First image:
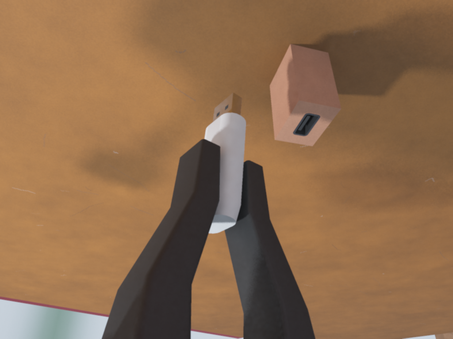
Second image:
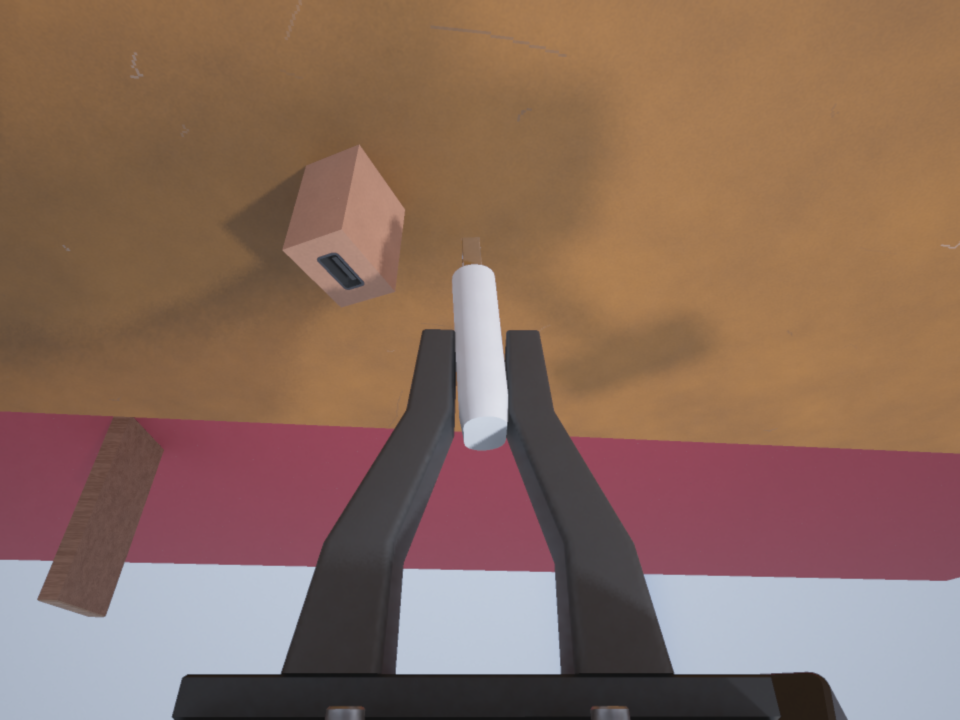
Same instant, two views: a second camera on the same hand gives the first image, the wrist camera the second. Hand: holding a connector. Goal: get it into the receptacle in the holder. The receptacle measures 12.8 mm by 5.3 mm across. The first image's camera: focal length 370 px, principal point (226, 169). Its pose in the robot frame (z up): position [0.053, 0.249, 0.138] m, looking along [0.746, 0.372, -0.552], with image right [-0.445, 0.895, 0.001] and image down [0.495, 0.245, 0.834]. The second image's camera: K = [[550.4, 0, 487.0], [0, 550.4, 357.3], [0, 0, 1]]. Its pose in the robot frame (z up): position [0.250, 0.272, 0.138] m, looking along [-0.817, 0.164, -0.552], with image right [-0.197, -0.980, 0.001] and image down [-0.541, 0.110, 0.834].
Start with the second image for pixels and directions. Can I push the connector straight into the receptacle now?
No. Swing the connector's back end 4° left and 3° away from the camera, pivoting on its tip. Roll it 24° counterclockwise, as seen from its back end. Shift the connector 0.0335 m left and 0.0155 m away from the camera. Then guide it straight in.
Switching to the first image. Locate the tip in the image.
(228, 103)
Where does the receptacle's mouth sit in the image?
(306, 125)
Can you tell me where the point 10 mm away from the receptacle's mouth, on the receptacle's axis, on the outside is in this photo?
(309, 143)
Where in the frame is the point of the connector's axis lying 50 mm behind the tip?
(216, 216)
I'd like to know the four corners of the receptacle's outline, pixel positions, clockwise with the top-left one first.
(307, 114), (318, 116), (305, 135), (294, 133)
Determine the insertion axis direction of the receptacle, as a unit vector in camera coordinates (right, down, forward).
[0.00, -0.83, 0.55]
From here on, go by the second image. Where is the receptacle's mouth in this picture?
(341, 271)
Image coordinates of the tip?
(470, 254)
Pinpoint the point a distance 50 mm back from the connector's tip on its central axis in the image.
(484, 422)
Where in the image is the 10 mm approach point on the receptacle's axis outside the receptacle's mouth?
(335, 300)
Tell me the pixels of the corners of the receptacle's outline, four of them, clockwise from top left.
(319, 259), (335, 254), (362, 283), (346, 288)
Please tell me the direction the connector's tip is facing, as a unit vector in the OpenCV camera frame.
[-0.07, -0.81, 0.58]
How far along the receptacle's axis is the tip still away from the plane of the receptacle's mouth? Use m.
0.0017 m
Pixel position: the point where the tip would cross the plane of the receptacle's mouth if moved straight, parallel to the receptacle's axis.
(470, 249)
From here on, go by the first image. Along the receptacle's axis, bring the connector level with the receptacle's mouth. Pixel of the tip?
(228, 99)
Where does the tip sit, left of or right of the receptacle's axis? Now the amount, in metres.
left, 0.0309 m
